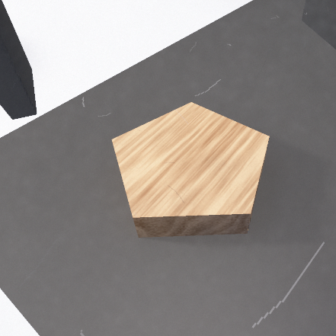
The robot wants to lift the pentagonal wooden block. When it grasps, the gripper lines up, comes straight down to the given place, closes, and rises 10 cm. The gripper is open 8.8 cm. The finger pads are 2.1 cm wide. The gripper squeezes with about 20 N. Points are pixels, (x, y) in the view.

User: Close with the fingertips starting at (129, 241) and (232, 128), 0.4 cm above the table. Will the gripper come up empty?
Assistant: No
